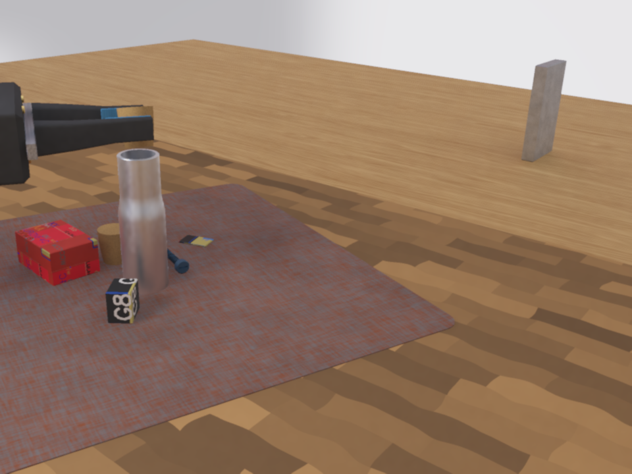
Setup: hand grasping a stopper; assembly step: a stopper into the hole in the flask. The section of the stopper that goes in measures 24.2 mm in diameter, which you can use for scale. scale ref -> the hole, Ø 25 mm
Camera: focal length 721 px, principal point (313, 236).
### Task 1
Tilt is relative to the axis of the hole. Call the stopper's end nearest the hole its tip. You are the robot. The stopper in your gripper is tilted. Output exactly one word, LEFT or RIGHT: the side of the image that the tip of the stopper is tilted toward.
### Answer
RIGHT
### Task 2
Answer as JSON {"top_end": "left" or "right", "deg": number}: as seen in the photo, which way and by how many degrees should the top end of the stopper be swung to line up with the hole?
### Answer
{"top_end": "right", "deg": 3}
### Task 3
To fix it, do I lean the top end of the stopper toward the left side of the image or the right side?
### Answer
Right side
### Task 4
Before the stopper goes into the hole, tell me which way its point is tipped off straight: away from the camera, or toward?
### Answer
Toward
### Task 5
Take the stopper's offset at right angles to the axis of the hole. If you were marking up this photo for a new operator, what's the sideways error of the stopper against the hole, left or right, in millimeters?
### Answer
Right, 1.1 mm
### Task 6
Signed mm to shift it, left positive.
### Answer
1.1 mm
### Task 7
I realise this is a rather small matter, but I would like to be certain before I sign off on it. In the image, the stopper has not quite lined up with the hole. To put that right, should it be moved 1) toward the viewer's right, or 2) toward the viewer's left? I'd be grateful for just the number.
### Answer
2
